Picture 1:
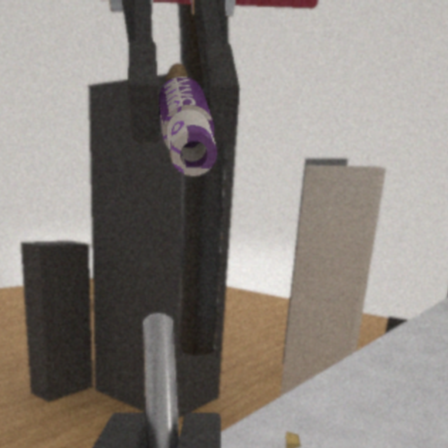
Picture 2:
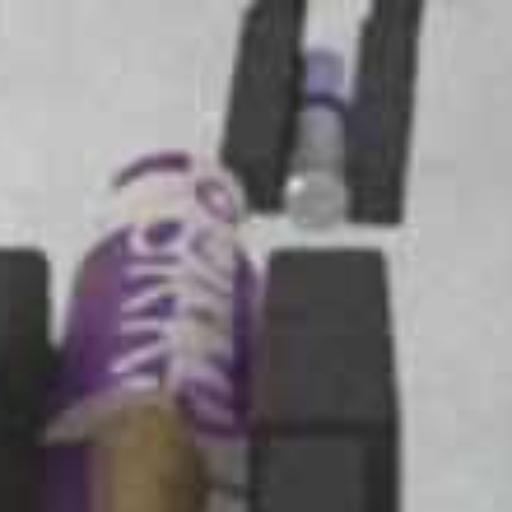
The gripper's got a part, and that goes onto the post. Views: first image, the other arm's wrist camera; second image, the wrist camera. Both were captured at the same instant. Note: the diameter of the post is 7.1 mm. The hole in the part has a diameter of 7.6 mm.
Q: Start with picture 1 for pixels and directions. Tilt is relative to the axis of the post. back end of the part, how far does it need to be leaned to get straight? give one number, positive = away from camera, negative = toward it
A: -19°

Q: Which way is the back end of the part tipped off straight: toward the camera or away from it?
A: The back end is tipped away from the camera.

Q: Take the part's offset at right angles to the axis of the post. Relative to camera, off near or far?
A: Near

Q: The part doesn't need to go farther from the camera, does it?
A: Yes, it does.

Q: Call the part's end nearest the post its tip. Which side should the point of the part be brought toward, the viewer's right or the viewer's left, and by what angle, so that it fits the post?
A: The viewer's left, 3°

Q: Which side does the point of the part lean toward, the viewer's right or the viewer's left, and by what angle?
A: The viewer's right, 3°

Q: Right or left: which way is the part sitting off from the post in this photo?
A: right
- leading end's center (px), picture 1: (194, 154)
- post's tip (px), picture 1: (157, 318)
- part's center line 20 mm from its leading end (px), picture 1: (186, 121)
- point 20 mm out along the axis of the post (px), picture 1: (155, 249)
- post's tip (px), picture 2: (316, 204)
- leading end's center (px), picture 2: (174, 214)
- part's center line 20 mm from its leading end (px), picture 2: (160, 356)
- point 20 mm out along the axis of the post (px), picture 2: (314, 242)
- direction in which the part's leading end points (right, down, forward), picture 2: [-0.04, -0.39, 0.92]
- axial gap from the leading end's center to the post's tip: 44 mm
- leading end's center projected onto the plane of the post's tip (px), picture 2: (214, 136)
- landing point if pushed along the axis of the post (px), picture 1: (206, 302)
